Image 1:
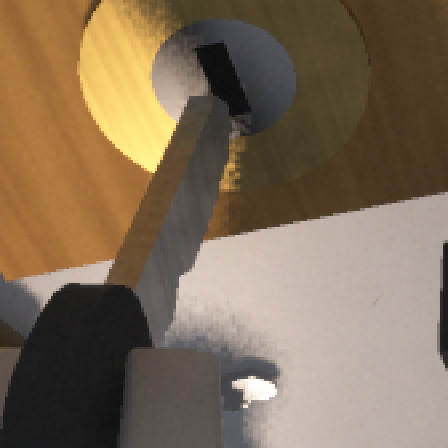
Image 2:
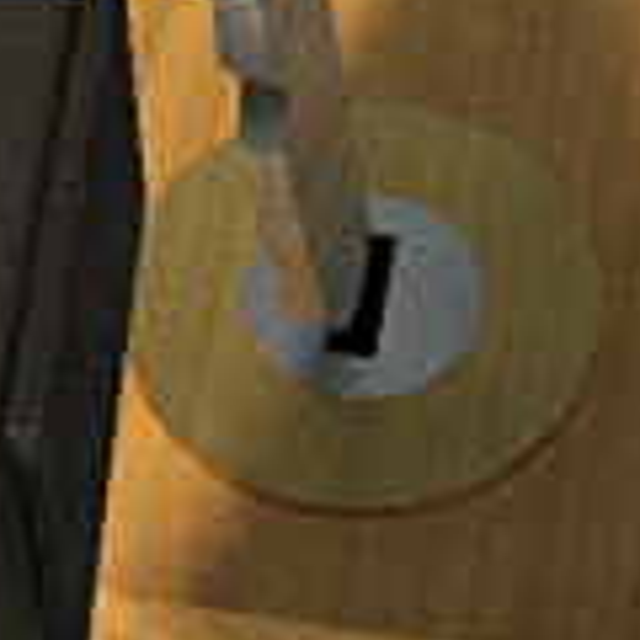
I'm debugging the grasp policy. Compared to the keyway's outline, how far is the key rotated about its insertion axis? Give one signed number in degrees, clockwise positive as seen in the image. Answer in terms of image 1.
10°
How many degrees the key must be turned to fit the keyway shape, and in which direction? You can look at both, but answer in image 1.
10° counterclockwise
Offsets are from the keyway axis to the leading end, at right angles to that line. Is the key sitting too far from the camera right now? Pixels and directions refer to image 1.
Yes
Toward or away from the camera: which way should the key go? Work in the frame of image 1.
Toward the camera
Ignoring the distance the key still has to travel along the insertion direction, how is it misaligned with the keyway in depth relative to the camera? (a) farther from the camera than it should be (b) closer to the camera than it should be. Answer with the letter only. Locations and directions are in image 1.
a
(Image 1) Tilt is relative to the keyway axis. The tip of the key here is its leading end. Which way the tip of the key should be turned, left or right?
It should be turned to the left.
